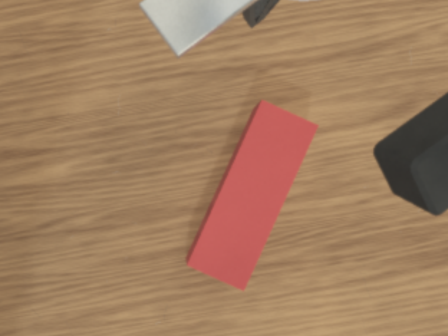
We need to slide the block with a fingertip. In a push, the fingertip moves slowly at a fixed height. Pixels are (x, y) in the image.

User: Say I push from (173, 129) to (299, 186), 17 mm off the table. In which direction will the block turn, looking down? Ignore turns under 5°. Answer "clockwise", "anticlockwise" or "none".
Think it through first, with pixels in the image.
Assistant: In the image, it goes mostly right.
The center of mass is at (249, 194).
The push's line passes above the center of mass.
Pushing right, above the center of mass, turns it clockwise.
Answer: clockwise
